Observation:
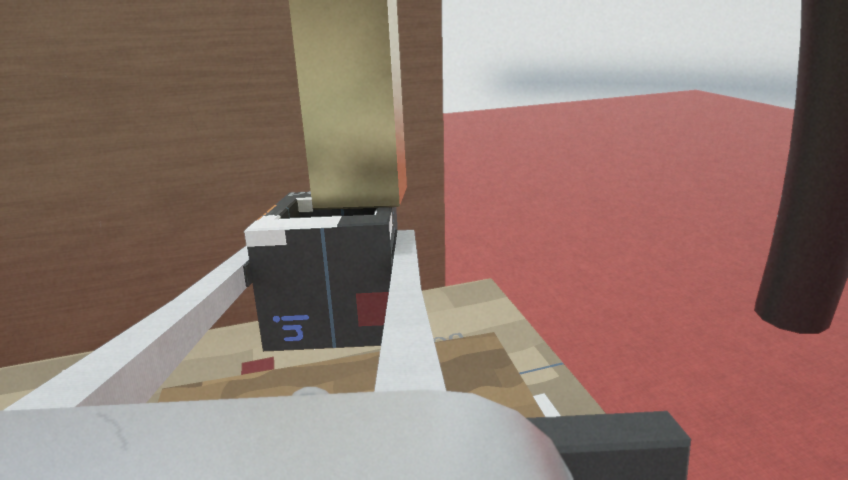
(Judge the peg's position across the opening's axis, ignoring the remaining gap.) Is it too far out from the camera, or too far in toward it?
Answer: Too far out from the camera, 4.1 mm.
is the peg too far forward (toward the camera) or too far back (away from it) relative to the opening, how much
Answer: too far back, 4.1 mm
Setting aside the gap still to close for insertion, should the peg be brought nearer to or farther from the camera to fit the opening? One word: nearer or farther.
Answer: nearer
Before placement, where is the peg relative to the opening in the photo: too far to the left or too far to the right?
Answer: It's too far to the right.
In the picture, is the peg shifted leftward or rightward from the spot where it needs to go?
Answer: It's shifted rightward.
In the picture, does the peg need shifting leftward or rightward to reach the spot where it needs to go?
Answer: It needs shifting leftward.
